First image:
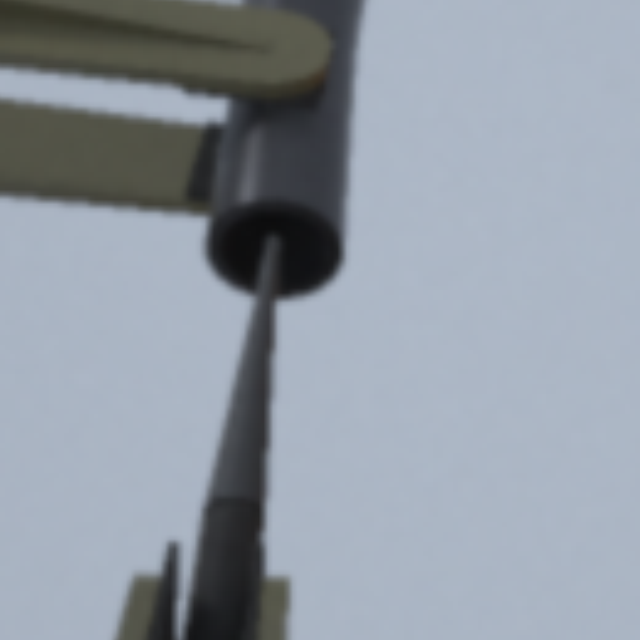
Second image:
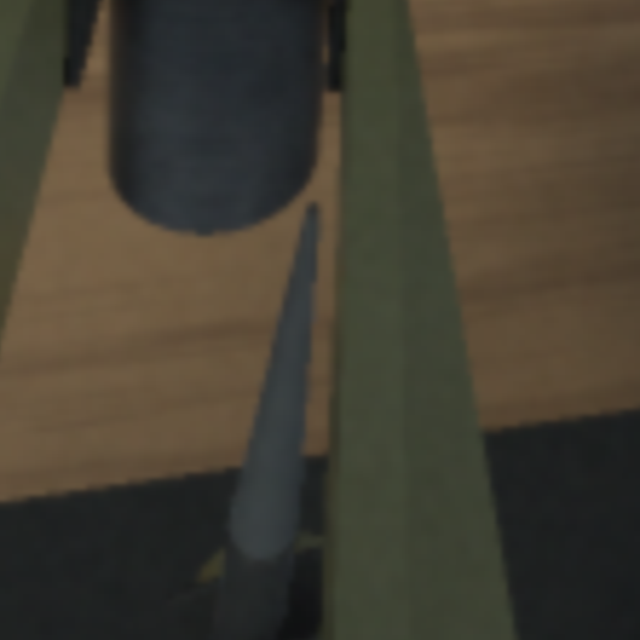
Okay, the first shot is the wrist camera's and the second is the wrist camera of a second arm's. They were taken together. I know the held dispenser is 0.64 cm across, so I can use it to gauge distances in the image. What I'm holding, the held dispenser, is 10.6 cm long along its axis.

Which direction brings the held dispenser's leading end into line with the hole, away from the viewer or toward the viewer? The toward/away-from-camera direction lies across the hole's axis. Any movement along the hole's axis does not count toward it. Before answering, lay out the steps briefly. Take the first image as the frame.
The first image: tip at (274, 240), hole at (274, 251)
The second image: tip at (313, 208), hole at (214, 146)
Let g be the gap along the axis, d the offset away from the first image's camera, and s the offset to the right in the first image
s ≈ -0.2 mm
In the first image it looks -1.2 mm out along the axis: 0.69 g + 0.72 d = -1.2
In the second image it looks 8.6 mm across the axis (right is positive): -1.0 d + 0.01 s = 8.6
Solving: g = 7.2 mm, d = -8.6 mm
=> away
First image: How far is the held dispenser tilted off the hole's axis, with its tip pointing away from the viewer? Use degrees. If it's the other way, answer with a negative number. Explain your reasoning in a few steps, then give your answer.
If it were straight, the held dispenser would be seen about 44° from end-on
It's seen about 48° from end-on
Its back end leans 48 - 44 = 4° away from the viewer, so its tip points toward the viewer
=> -4
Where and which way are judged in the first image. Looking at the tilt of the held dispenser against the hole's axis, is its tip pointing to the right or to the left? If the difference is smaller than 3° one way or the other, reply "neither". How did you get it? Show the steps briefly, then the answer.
Tip at (274, 240)
30 mm back along its center line: (243, 452)
If it were straight, that would be at (251, 440)
The difference has a component of 7.0 px to the left
At about 9.76 px/mm, that's 7.0 / 9.76 = 0.7 mm
Its back end leans asin(0.7 / 30) = 1° that way, so its tip points to the right
=> neither
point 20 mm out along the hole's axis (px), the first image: (261, 370)
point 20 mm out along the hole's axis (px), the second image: (207, 322)
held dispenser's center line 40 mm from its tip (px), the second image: (260, 544)
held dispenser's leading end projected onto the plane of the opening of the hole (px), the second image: (317, 144)
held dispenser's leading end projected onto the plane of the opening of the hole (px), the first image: (279, 200)
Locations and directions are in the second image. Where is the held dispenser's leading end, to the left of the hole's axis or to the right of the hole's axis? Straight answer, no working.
right
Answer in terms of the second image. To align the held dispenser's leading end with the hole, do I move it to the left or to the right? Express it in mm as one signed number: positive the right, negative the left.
-8.6
